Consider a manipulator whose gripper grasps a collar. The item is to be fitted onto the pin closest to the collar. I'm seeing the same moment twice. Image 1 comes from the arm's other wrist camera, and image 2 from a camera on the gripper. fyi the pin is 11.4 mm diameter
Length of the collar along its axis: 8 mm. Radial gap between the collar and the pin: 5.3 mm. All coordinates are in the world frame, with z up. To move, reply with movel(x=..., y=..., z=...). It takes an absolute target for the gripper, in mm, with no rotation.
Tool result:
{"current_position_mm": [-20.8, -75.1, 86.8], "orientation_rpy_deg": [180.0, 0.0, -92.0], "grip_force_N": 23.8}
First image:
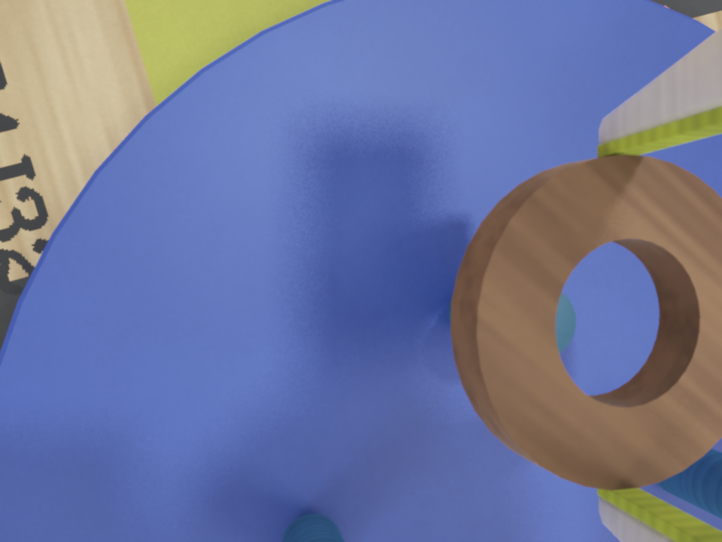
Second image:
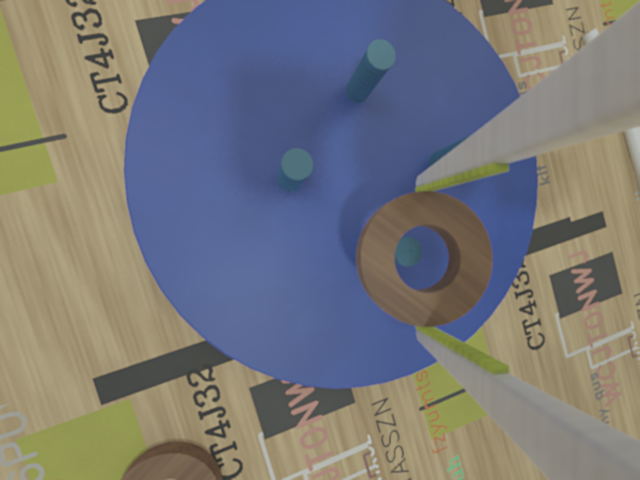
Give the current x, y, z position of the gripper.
[-20.8, -75.1, 86.8]
